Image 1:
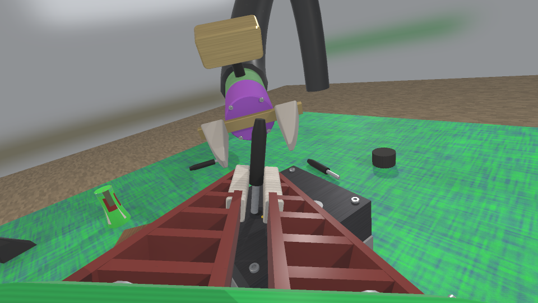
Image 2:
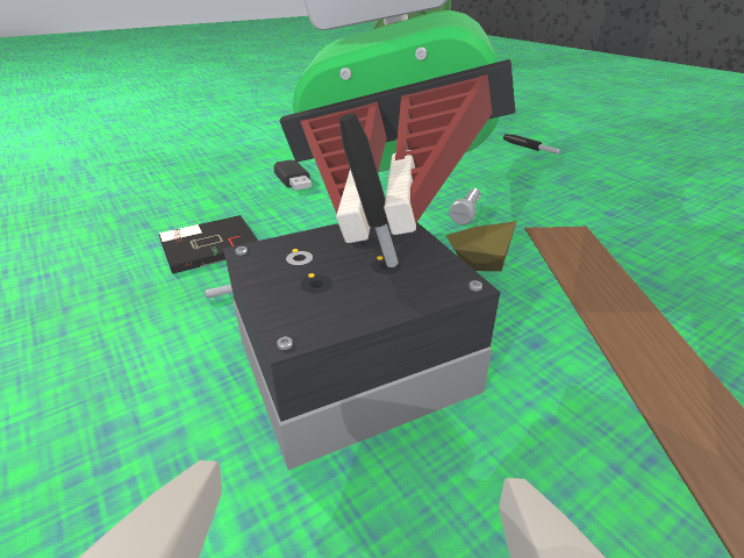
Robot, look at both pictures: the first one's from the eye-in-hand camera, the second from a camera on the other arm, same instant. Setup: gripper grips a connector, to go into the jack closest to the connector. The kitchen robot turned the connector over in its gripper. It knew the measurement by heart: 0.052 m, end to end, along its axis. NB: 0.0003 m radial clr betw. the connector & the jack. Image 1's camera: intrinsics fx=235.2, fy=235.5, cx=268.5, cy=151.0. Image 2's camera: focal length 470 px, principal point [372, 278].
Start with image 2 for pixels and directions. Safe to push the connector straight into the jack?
Not yet. Tilt the connector's tail end 15 deg right and 4 deg away from the camera, pivoting on its tip. Move the connector 2.2 mm left. Then guide it straight in.
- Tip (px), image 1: [254, 212]
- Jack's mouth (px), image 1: [258, 212]
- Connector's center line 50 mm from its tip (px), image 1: [259, 123]
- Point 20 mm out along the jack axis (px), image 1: [250, 181]
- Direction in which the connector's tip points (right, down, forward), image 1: [-0.07, 0.95, 0.30]
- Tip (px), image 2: [392, 264]
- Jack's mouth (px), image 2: [386, 265]
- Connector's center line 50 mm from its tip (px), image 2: [349, 124]
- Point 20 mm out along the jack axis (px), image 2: [387, 212]
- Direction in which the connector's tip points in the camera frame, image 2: [0.27, 0.76, 0.59]
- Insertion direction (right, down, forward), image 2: [0.01, 0.83, 0.56]
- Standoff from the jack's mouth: 0.5 mm
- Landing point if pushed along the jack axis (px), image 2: [392, 266]
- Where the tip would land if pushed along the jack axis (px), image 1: [254, 213]
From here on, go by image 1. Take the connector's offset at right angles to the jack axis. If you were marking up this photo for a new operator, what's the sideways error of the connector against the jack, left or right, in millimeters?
Left, 2.2 mm
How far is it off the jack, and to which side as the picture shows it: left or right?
2.2 mm to the left
